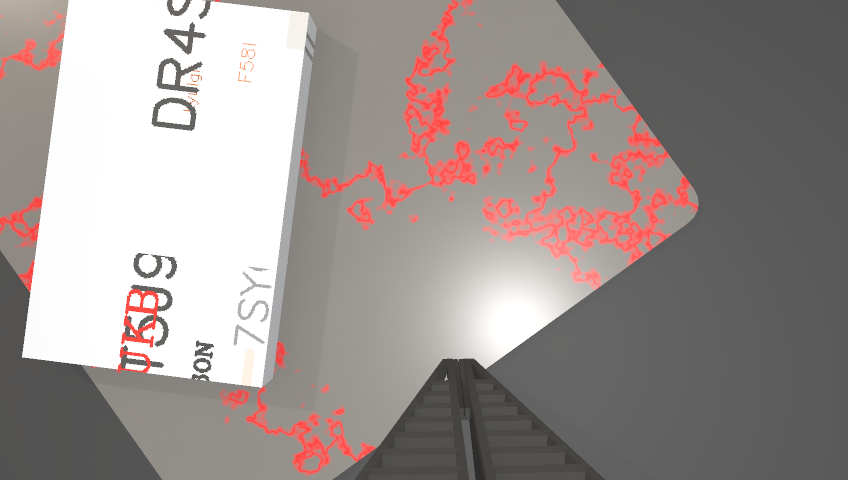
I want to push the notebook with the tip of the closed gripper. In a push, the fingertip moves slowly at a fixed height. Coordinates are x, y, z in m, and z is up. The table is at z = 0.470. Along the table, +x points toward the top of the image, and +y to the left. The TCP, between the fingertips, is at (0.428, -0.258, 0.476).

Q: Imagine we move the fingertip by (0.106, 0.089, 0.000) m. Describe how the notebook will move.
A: It slides, and turns counterclockwise by about 25° (seen from above).

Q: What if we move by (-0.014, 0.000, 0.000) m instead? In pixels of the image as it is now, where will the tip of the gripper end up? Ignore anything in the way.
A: (458, 402)

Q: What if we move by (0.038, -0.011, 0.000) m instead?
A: (489, 259)

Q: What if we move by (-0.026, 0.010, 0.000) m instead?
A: (430, 435)

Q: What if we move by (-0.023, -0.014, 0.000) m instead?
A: (497, 426)
